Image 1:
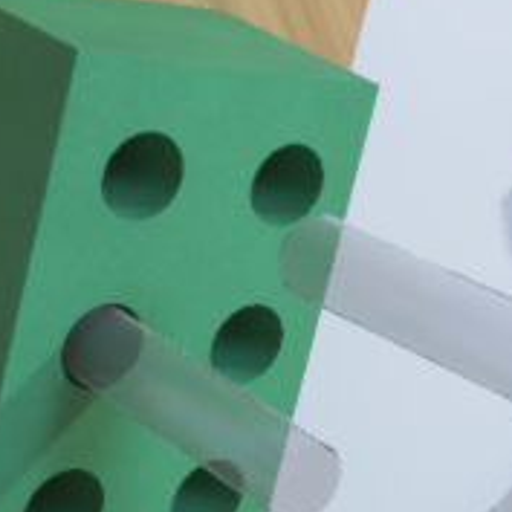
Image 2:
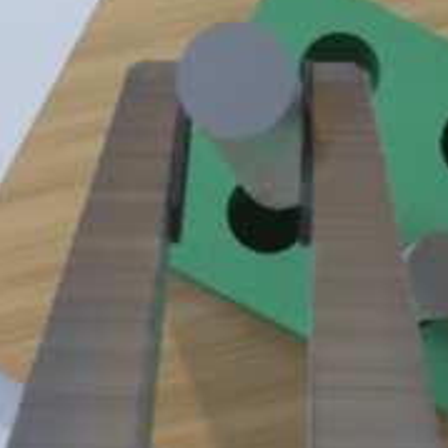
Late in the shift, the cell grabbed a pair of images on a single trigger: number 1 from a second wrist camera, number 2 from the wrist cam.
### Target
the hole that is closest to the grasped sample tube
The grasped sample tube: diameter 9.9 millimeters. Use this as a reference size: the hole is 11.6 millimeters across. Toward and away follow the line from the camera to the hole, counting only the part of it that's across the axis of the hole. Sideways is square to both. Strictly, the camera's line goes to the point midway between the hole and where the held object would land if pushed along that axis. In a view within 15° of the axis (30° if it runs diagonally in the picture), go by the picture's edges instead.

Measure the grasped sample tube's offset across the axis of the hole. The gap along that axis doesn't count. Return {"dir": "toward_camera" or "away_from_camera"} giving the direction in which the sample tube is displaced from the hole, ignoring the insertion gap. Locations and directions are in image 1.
{"dir": "away_from_camera"}
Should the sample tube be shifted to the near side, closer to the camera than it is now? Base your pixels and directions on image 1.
Yes
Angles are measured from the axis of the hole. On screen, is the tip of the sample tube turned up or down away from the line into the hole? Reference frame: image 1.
down
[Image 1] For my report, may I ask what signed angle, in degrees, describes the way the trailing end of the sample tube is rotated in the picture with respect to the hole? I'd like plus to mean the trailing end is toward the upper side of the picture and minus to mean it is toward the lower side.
+2.9°
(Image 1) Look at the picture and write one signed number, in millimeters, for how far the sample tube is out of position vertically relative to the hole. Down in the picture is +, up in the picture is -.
-1.9 mm
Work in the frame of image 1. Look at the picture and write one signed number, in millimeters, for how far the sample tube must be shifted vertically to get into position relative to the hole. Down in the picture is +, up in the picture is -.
+1.9 mm
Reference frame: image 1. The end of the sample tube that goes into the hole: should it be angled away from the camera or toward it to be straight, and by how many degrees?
Toward the camera, 3.5°
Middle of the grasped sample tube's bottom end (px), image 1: (310, 253)
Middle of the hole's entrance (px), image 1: (143, 176)
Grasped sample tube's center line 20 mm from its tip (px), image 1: (420, 305)
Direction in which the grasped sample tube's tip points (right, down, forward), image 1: [-0.72, -0.29, 0.63]
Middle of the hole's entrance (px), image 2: (267, 212)
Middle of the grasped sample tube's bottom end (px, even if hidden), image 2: (279, 169)
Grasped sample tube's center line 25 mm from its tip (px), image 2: (268, 146)
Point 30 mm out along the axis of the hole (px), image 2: (274, 193)
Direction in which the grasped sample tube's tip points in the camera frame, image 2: [0.06, 0.16, 0.99]
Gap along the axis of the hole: 29.1 mm
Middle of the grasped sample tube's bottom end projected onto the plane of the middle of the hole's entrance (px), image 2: (272, 190)
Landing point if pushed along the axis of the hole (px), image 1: (165, 171)
